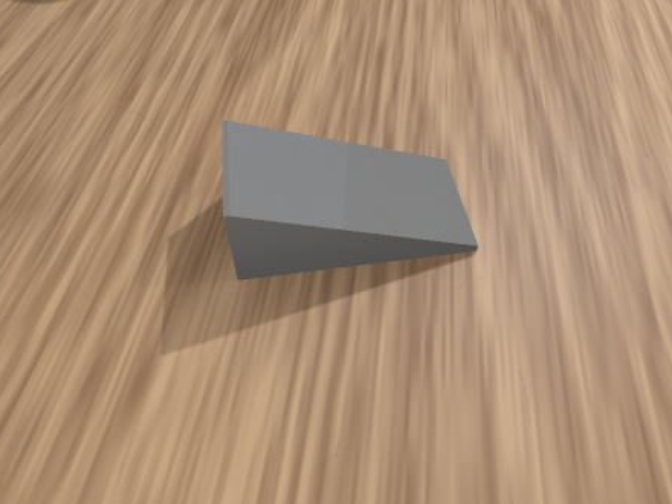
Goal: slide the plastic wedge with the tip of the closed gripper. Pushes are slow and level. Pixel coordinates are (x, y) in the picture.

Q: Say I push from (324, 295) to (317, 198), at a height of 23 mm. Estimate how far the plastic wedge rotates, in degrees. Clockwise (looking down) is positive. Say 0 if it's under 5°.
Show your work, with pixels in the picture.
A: In the picture, it goes mostly up.
The center of mass is at (317, 200). Projected to the push's height, it's at (317, 182).
The push's line passes through the center of mass.
Pushing up, through the center of mass, slides it with almost no turn.
Answer: 0
